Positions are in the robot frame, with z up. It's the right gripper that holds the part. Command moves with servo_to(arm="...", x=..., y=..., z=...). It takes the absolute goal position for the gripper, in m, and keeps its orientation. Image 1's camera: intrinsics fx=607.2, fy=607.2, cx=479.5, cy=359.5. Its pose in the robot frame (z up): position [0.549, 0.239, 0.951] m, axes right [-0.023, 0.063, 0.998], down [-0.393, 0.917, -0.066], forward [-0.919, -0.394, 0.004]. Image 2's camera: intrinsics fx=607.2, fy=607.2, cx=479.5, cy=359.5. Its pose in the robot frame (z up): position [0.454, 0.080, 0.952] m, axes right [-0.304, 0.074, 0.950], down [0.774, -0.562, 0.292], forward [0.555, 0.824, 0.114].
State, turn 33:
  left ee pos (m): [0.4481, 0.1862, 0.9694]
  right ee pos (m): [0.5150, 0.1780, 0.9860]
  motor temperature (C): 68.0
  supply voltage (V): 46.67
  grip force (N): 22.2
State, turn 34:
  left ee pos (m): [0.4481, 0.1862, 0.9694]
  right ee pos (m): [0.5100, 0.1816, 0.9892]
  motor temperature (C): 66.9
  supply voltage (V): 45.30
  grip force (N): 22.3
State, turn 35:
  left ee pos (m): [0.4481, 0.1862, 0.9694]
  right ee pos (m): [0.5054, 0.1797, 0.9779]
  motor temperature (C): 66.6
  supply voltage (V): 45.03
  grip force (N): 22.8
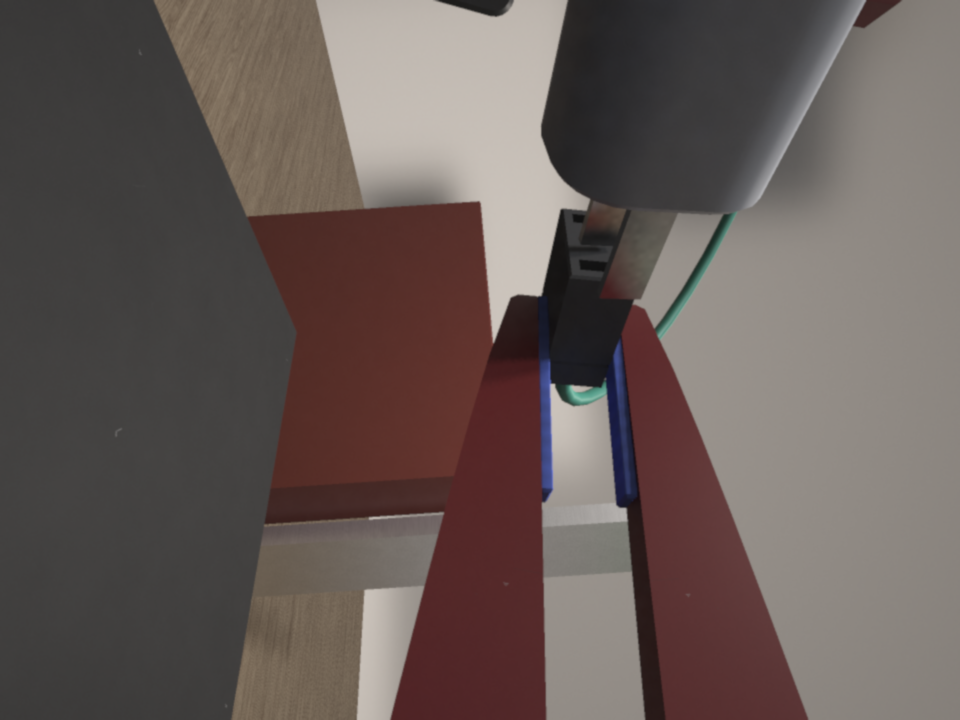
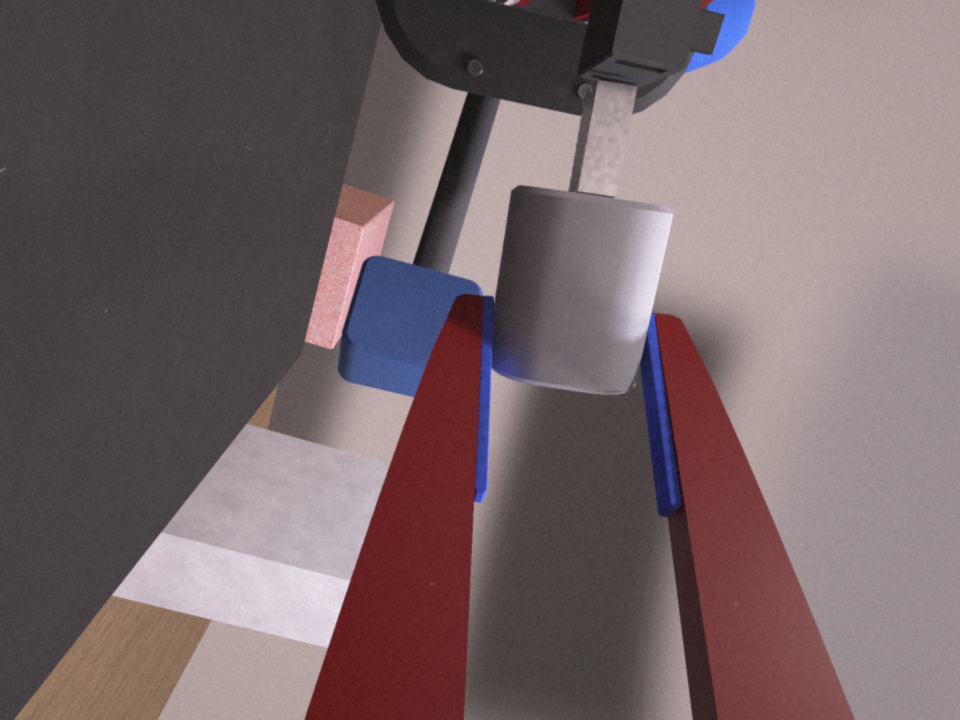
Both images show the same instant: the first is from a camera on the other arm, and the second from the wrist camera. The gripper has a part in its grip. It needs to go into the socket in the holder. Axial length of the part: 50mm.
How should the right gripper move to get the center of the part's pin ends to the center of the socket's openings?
servo_to(arm="right", x=0.5018, y=0.1723, z=0.9781)

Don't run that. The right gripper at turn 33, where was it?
[0.5150, 0.1780, 0.9860]

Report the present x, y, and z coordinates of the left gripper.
[0.4481, 0.1862, 0.9694]
